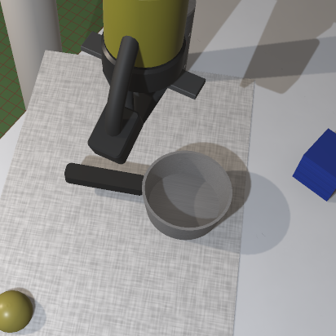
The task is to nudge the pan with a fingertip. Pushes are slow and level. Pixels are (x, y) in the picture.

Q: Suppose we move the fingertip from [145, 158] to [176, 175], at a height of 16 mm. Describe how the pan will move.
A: It slides, and turns clockwise by about 20° (seen from above).
